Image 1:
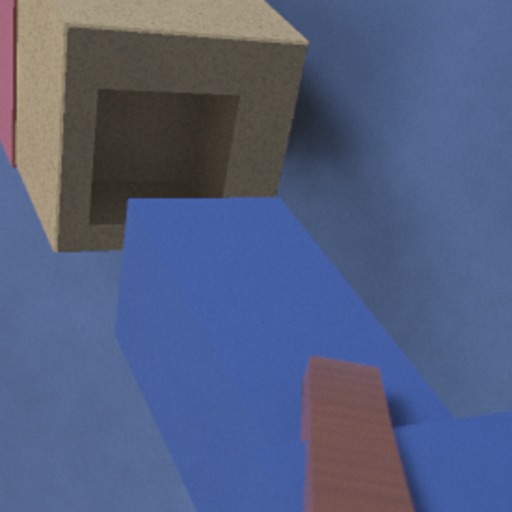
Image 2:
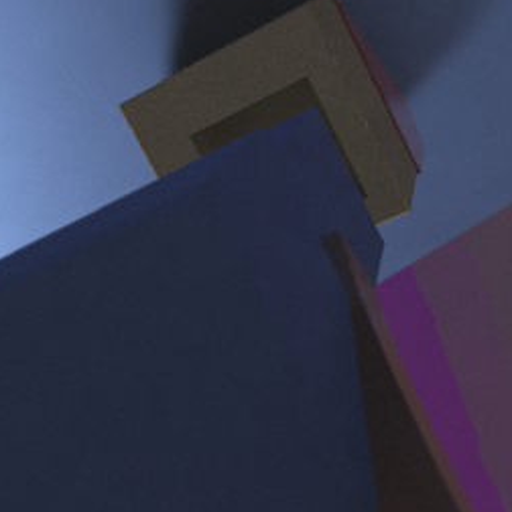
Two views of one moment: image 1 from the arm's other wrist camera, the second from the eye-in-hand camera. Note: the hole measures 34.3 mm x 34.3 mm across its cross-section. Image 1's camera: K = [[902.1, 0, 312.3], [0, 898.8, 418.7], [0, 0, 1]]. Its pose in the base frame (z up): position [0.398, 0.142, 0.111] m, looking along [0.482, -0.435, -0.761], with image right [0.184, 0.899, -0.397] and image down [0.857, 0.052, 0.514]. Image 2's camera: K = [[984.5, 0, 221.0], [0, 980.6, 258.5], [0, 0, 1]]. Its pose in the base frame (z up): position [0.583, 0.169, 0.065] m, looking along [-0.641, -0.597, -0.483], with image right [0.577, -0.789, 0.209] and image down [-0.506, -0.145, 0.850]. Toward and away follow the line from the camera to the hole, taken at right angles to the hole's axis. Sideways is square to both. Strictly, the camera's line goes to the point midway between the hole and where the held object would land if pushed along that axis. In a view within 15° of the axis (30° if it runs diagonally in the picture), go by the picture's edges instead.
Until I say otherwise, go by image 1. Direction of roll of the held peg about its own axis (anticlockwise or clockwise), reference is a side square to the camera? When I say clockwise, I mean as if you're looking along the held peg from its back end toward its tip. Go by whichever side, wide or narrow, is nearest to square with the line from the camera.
clockwise
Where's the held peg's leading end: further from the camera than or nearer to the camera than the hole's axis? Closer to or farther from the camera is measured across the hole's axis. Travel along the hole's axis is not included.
further
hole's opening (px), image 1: [163, 161]
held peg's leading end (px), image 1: [196, 267]
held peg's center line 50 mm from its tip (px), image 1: [286, 415]
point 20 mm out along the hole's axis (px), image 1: [190, 201]
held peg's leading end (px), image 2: [281, 207]
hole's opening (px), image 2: [277, 166]
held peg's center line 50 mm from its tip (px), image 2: [235, 278]
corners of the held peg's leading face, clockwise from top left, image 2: [180, 172], [315, 105], [384, 243], [250, 302]
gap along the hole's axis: 3.8 cm
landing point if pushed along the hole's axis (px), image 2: [305, 170]
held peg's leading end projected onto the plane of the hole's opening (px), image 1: [144, 183]
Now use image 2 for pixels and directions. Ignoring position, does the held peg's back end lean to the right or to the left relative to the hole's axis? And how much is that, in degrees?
0°
